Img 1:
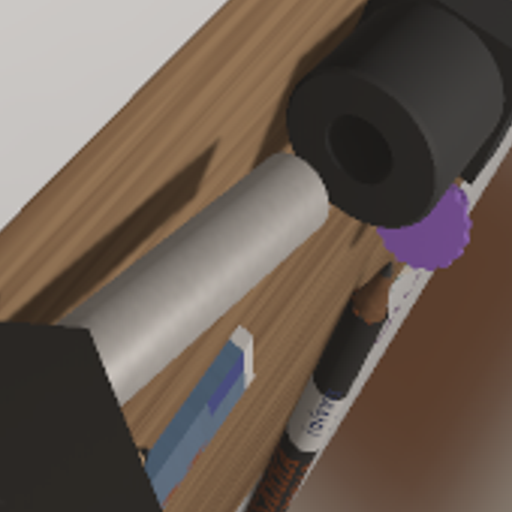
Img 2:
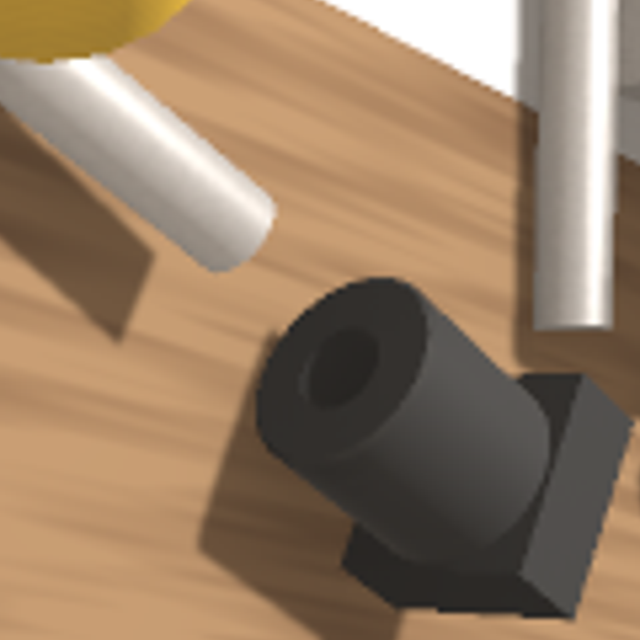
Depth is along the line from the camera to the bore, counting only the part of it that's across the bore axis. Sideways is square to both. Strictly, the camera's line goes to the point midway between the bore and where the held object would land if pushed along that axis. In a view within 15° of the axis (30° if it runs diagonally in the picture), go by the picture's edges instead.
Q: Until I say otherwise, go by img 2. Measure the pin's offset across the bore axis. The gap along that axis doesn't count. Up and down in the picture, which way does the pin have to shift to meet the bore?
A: Down
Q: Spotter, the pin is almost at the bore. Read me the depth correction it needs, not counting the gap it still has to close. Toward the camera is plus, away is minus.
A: +2 mm
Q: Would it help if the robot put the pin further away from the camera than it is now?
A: No
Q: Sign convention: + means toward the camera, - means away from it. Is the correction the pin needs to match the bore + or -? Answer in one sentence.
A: The correction is +.
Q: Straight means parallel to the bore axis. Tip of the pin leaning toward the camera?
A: Yes
